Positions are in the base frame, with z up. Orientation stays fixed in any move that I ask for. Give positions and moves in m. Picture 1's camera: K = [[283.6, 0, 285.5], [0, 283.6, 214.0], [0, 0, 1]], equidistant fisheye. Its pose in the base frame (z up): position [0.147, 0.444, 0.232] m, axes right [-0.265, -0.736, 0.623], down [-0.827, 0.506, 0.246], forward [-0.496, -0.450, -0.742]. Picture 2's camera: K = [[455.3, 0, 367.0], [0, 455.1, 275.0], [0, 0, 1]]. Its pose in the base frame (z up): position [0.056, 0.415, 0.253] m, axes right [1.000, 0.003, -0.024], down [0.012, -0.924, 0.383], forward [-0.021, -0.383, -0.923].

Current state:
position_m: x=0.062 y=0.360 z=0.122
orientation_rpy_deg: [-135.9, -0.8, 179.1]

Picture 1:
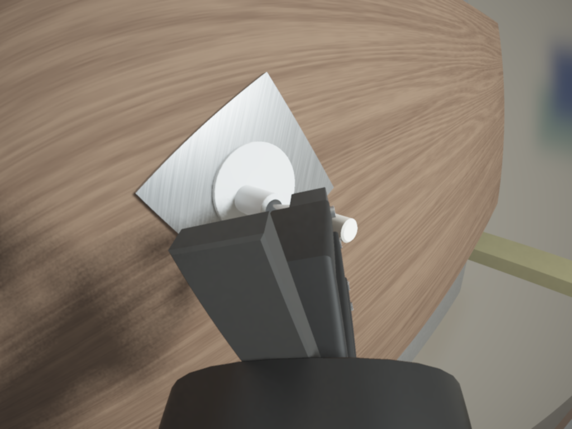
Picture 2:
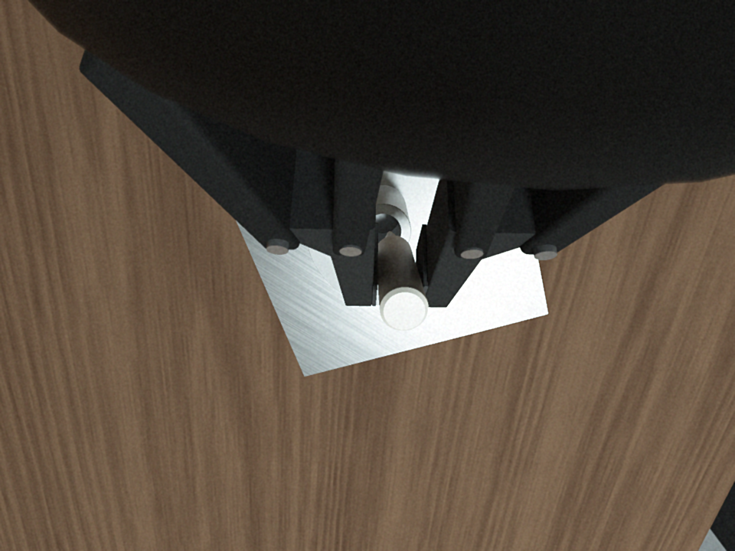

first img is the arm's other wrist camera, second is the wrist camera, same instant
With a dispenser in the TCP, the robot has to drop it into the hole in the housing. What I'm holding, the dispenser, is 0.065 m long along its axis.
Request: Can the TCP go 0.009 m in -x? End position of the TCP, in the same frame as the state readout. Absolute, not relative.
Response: x=0.053 y=0.360 z=0.122

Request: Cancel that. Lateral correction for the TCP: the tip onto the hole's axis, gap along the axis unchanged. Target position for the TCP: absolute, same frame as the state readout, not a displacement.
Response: x=0.059 y=0.361 z=0.122
